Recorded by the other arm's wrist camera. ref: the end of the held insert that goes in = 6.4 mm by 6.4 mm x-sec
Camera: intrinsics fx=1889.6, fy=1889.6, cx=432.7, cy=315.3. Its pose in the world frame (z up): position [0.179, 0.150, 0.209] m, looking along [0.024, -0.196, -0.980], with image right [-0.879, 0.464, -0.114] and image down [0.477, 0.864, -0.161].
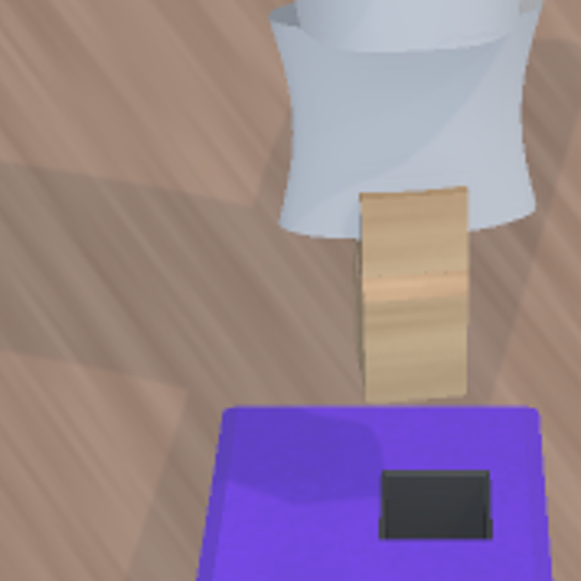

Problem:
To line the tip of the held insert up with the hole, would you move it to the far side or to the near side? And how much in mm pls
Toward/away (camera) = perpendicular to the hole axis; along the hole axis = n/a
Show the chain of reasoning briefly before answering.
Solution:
Tip at [409, 372], hole at [435, 503]
Gap along the axis ≈ 10.2 mm
Pushed straight in, it lands at [410, 498]
Its miss has a component of 5.6 px to the far side
Scale that way ≈ 9.39 px/mm
Offset = 5.6 / 9.39 = 0.6 mm
Final answer: Near side, 0.6 mm
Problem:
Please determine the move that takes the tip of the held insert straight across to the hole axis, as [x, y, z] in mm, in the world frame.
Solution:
[-1.3, 1.1, 0.2]
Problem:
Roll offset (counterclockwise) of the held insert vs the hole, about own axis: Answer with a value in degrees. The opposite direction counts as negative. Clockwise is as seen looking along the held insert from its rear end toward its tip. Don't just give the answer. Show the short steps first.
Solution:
Across its tip, its midline runs from [360, 376] to [458, 368]
Matched to the hole, that would run from [360, 372] to [459, 372]
So it's rolled about 8° counterclockwise
Final answer: 8
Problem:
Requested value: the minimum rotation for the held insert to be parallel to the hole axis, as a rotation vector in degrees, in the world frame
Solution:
[0, 0, 0]
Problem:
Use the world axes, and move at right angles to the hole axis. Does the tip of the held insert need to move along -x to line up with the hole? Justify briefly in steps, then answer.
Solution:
Move right ≈ 1.7 mm, along [-0.88, 0.46, -0.12]
Move to the far side ≈ -0.6 mm, along [-0.23, -0.64, -0.73]
x: 1.7 × -0.88 + -0.6 × -0.23 = -1.4 mm
Final answer: Yes
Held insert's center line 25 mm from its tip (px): [406, 11]
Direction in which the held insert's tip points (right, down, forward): [0.00, 0.84, 0.55]
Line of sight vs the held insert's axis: 55°
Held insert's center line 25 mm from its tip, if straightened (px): [406, 11]
